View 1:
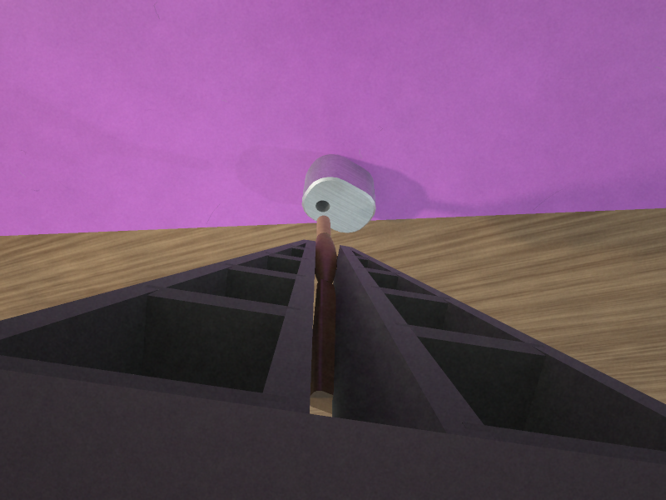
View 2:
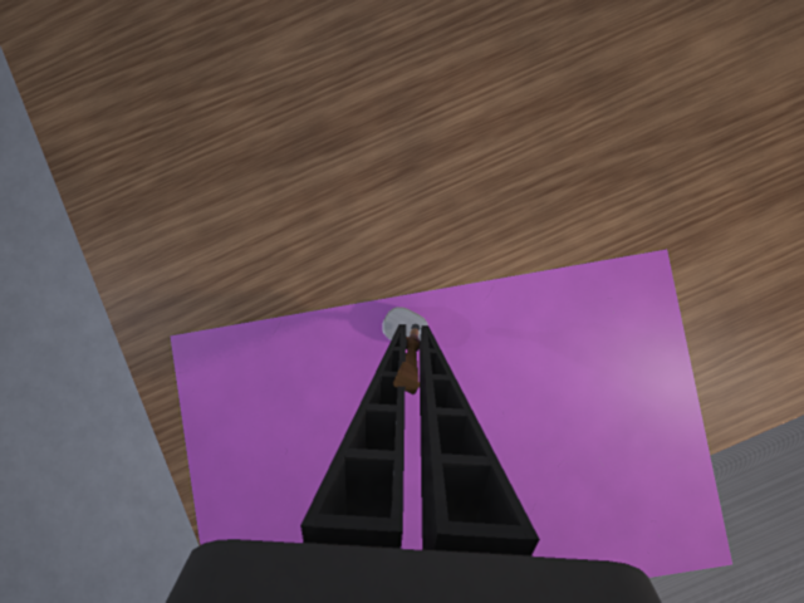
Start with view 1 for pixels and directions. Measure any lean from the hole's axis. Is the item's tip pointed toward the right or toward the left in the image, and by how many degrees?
Toward the left, 3°
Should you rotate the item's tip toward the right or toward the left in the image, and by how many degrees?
Toward the right, 3°
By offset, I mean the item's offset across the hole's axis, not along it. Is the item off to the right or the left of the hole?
It's off to the right.
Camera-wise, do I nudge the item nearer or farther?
farther
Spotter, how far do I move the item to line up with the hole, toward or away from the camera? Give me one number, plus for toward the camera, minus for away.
-2.0 mm
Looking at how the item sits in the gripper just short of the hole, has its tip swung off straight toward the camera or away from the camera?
Its tip has swung 11° away from the camera.
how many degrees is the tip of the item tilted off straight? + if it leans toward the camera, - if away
-11°
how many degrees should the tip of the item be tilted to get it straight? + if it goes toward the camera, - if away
+11°
